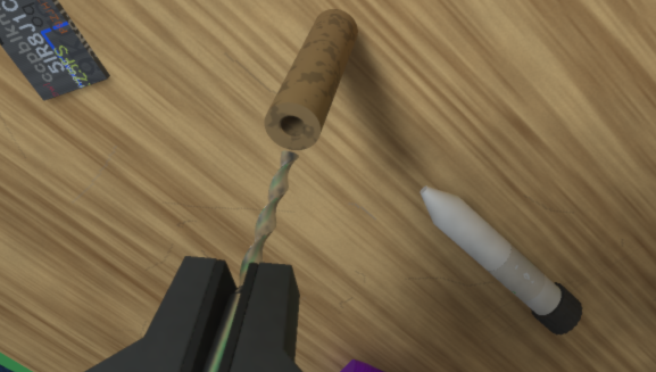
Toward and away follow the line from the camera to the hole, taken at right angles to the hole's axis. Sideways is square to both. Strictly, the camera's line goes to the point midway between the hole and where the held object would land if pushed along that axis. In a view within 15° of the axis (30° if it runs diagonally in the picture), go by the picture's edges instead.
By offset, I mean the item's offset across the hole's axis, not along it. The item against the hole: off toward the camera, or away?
away
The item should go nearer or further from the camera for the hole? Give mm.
Nearer, 5 mm.
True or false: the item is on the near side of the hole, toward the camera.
False
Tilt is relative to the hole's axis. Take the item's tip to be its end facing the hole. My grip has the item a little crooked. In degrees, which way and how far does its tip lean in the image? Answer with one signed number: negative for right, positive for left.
3°
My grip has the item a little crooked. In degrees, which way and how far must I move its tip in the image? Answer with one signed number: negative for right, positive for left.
-3°
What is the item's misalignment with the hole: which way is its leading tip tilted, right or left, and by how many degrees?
Left, 3 degrees
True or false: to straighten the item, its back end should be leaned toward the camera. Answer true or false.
true
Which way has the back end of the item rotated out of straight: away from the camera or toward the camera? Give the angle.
Away from the camera, 9°
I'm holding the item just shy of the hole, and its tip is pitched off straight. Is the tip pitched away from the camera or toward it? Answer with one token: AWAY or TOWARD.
TOWARD
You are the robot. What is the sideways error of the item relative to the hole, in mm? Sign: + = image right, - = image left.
+2 mm
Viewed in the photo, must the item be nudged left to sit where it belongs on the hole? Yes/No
Yes
